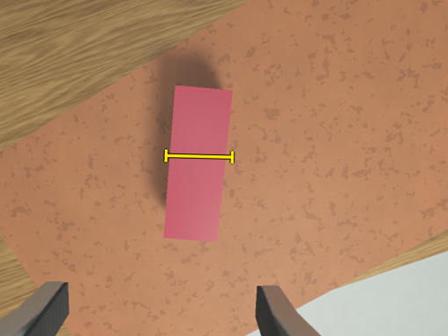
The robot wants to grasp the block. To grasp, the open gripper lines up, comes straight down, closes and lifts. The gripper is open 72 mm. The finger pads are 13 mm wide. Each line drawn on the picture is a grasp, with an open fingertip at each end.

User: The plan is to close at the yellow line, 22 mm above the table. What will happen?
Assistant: It's held firmly, and lifts cleanly.
